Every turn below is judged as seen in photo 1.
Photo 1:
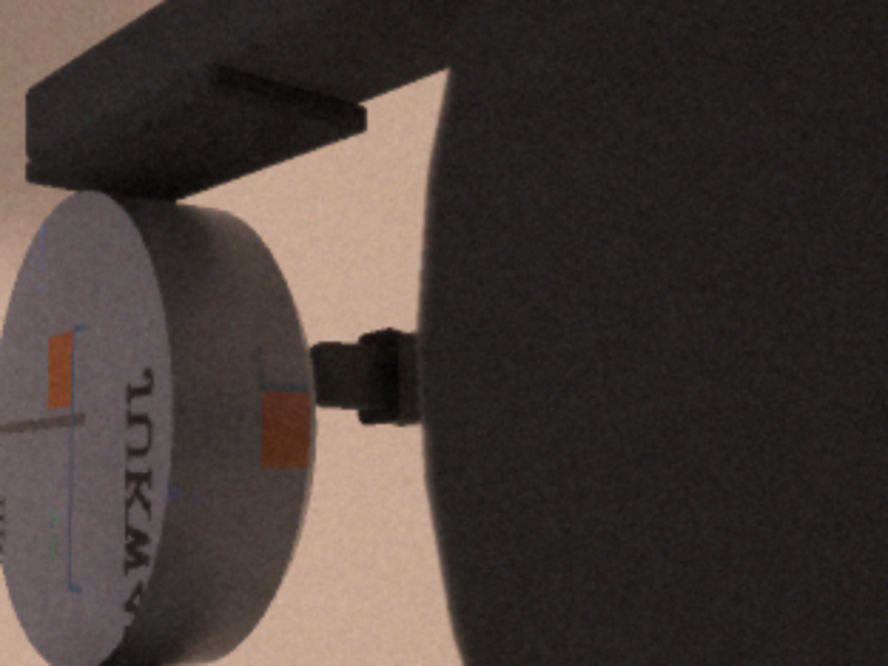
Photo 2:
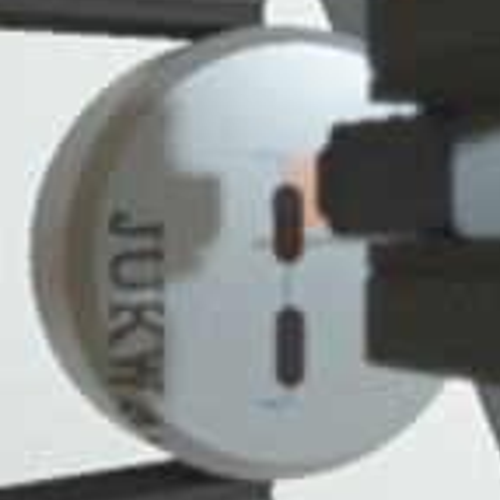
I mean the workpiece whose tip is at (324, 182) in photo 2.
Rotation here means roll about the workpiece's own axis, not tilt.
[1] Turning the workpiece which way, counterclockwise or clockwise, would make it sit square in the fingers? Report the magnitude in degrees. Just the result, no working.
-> 0 degrees
